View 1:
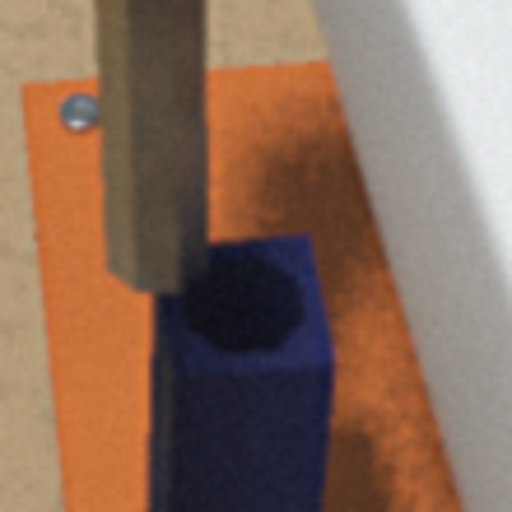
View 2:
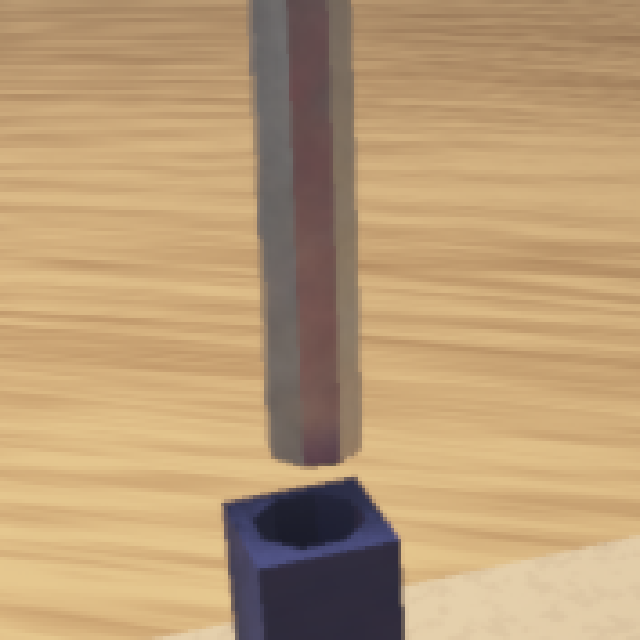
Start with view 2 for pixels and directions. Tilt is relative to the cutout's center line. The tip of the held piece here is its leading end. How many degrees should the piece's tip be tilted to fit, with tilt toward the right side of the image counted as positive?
2°

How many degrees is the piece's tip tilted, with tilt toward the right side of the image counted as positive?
-2°

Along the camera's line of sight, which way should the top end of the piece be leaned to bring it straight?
Toward the camera

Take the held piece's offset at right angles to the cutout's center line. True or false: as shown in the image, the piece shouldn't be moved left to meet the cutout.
False

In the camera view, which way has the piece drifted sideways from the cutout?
To the right

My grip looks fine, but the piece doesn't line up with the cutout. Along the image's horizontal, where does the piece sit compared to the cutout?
To the right of it.

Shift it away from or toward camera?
Toward
